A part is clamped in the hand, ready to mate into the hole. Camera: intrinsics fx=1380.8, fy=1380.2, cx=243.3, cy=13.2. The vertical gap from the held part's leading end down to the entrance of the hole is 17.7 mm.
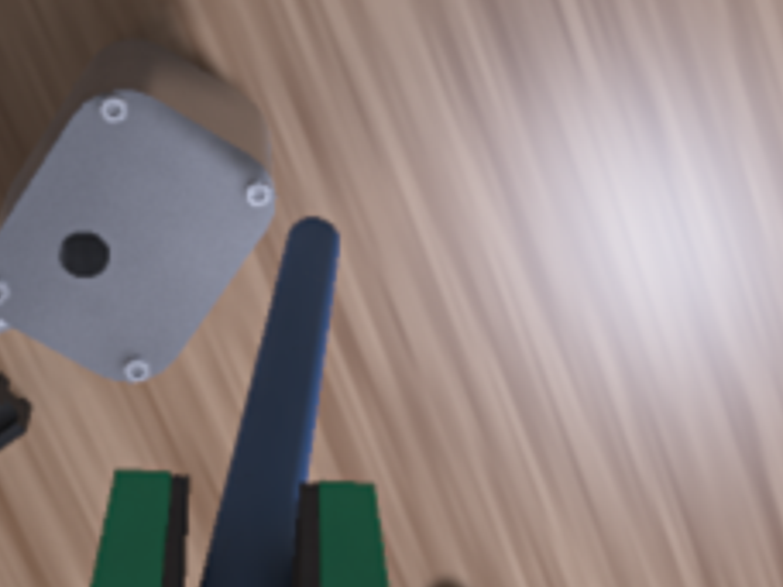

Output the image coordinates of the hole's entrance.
(84, 254)
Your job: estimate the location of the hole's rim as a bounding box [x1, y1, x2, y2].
[58, 231, 110, 278]
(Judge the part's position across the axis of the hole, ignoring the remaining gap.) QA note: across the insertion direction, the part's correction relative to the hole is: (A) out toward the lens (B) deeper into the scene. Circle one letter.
B
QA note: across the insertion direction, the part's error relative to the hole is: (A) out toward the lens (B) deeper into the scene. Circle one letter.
A
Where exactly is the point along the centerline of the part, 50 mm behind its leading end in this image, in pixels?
(289, 364)
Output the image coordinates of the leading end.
(313, 242)
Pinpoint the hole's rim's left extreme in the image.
(58, 254)
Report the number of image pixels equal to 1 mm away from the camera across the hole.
4.8
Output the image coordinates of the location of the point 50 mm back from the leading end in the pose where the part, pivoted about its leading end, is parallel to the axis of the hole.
(336, 393)
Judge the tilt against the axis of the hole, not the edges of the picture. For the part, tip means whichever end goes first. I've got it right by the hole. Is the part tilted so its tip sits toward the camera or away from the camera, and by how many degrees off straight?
Tip away from the camera, 5°
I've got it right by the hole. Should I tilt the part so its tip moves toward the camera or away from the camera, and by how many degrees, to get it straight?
Tip toward the camera, 5°
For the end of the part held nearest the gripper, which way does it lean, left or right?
left
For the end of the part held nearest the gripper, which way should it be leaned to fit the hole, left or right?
right
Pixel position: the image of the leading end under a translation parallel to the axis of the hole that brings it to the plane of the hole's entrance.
(307, 201)
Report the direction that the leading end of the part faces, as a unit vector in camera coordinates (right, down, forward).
[0.12, -0.19, 0.98]
